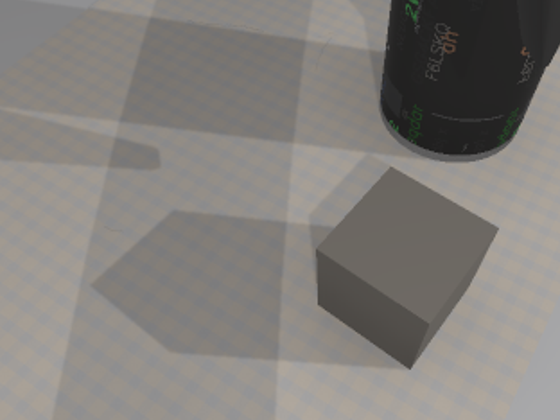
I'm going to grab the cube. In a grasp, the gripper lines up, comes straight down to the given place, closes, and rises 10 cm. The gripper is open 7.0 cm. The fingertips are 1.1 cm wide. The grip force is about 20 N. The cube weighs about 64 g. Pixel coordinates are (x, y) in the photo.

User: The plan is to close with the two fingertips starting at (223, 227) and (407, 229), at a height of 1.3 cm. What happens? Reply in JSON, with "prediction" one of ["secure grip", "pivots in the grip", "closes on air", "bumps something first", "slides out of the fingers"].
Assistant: {"prediction": "bumps something first"}
